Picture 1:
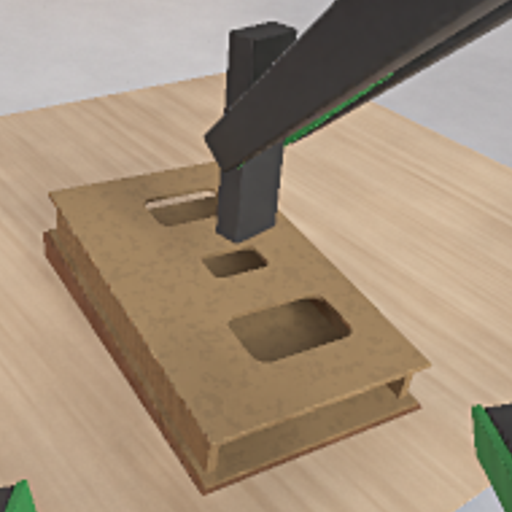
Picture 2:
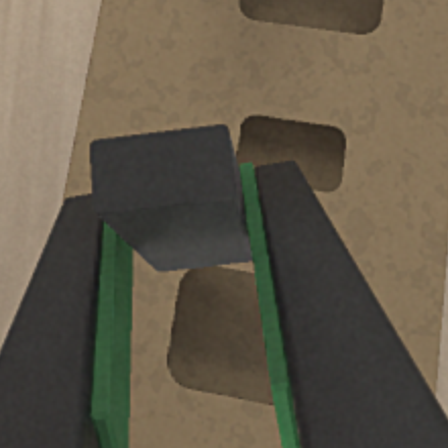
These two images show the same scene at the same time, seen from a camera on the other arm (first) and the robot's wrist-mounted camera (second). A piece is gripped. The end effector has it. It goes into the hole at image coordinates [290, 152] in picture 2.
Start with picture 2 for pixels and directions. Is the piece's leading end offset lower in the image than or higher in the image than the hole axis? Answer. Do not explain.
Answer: lower

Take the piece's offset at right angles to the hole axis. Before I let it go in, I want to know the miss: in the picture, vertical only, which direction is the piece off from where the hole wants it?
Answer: Down

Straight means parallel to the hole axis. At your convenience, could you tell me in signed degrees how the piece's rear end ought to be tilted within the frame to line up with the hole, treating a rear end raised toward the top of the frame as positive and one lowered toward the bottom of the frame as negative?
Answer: -5.4°

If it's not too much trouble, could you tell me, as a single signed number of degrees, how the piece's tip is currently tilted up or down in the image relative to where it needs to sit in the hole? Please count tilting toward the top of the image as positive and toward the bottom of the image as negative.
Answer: -5.4°

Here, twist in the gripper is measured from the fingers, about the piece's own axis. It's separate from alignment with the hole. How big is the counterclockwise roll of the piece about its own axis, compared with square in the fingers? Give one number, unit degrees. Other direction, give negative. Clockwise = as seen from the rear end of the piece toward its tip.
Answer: -2.5

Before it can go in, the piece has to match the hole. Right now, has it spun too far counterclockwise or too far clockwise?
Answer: counterclockwise

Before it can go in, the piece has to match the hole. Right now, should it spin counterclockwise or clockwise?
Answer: clockwise
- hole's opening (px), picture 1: (234, 260)
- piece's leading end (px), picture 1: (245, 229)
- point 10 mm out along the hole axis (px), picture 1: (238, 236)
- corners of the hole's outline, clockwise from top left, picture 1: (197, 256), (252, 243), (271, 265), (216, 279)
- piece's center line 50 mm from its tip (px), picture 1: (261, 61)
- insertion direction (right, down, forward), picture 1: [-0.12, 0.80, 0.58]
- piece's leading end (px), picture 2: (202, 239)
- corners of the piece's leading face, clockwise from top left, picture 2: (150, 218), (249, 206), (256, 261), (155, 273)
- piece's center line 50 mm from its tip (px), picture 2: (169, 182)
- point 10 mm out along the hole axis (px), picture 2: (289, 145)
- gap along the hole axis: 29 mm
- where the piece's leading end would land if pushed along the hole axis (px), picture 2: (217, 246)
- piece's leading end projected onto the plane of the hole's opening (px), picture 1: (234, 305)
